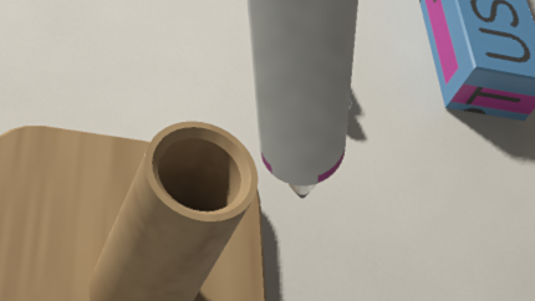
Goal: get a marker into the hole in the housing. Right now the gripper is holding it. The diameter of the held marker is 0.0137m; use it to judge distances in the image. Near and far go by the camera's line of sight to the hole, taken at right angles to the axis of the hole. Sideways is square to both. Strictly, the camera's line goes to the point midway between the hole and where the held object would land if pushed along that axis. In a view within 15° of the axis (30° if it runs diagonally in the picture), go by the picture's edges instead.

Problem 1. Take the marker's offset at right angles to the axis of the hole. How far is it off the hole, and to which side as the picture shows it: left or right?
17.6 mm to the right
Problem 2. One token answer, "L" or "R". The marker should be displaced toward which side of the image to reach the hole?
L
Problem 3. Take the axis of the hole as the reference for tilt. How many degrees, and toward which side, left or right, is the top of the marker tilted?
13 degrees, left
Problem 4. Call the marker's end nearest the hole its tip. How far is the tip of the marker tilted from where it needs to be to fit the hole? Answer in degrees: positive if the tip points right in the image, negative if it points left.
+13°
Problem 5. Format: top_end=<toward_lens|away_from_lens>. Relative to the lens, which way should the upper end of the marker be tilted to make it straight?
top_end=away_from_lens
